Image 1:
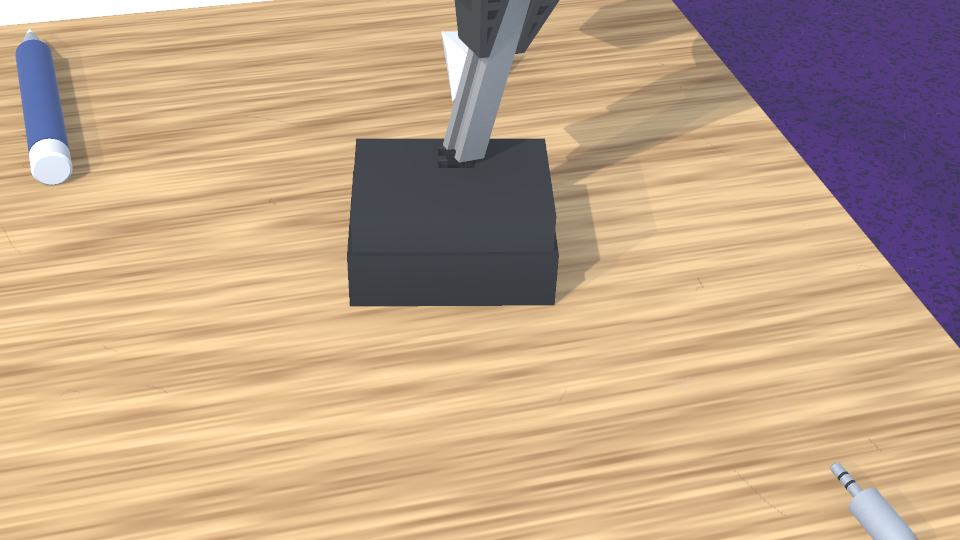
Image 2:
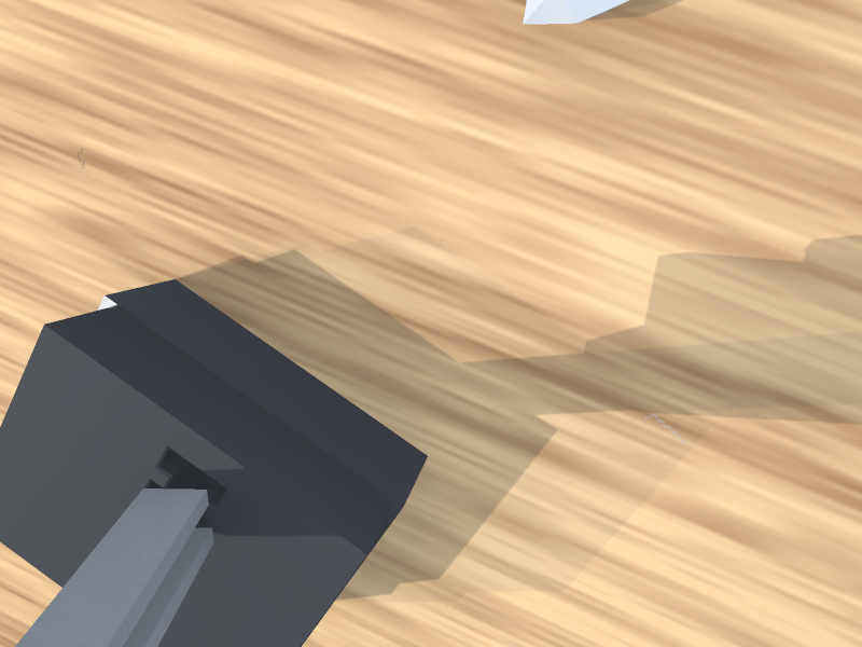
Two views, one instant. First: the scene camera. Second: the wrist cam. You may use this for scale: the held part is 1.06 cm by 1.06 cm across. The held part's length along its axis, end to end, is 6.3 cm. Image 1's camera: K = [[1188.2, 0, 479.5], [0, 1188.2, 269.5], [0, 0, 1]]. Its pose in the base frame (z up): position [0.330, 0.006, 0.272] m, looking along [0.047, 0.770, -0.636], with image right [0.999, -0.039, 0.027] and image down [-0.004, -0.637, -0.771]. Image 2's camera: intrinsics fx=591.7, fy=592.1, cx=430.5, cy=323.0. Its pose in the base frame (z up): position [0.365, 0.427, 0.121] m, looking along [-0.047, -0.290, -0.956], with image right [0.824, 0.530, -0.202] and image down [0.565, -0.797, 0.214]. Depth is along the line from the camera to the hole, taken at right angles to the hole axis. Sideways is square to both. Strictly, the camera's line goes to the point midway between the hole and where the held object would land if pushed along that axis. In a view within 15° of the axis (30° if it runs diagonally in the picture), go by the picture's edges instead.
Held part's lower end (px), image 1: (462, 153)
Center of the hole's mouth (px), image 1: (456, 157)
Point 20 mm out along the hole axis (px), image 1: (457, 108)
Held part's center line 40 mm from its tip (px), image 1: (491, 53)
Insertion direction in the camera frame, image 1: [-0.03, 0.77, 0.64]
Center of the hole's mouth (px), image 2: (182, 494)
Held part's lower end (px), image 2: (181, 513)
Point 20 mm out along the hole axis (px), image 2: (96, 563)
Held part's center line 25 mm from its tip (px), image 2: (101, 633)
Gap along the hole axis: 0.002 m
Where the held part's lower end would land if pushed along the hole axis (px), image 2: (189, 505)
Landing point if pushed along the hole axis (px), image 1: (462, 159)
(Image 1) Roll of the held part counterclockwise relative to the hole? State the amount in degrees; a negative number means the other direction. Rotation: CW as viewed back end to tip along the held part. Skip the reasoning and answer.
32
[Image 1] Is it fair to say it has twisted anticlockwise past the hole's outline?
Yes
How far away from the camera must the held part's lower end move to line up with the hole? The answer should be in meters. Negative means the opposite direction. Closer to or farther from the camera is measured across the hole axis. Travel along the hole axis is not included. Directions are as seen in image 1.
0.001
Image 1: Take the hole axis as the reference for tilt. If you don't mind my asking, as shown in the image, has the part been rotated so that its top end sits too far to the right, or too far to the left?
Its top end sits 12° too far to the right.
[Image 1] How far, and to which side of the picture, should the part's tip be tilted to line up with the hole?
12° to the right
